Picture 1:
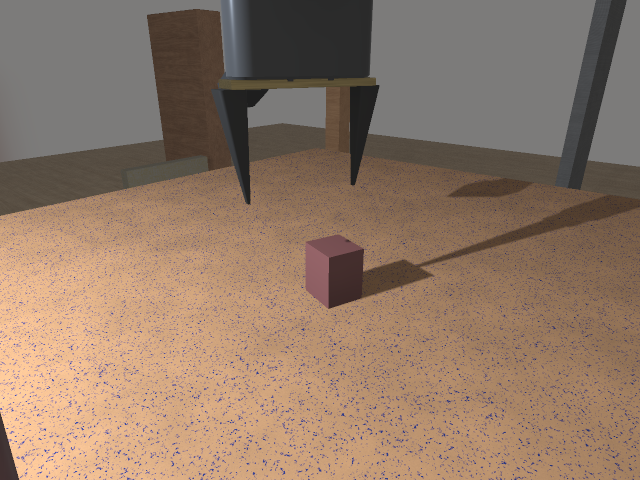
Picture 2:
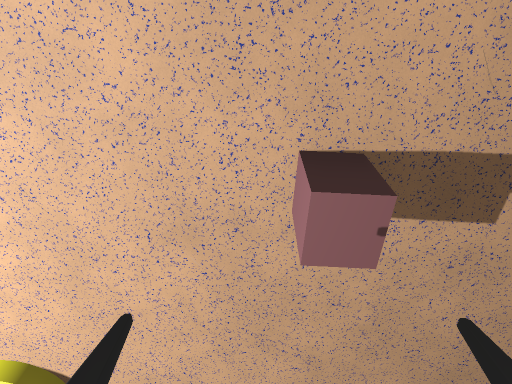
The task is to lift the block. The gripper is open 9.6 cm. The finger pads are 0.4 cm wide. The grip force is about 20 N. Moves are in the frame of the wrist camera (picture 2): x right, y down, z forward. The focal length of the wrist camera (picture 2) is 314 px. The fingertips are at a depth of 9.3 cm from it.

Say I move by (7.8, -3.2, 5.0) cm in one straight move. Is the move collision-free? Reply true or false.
false
